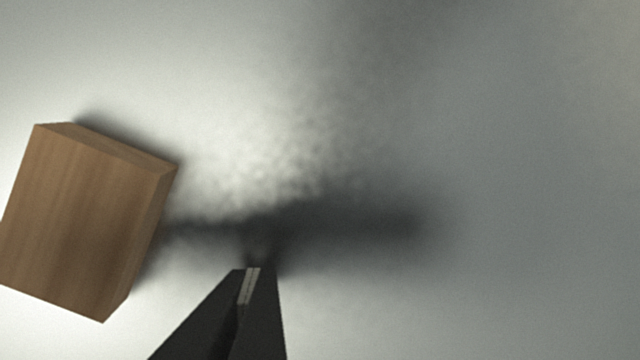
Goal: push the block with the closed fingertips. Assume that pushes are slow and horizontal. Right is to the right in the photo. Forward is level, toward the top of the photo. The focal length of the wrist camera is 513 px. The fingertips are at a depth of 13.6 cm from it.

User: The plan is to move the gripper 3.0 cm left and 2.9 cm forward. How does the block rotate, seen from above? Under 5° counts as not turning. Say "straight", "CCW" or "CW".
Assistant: CCW
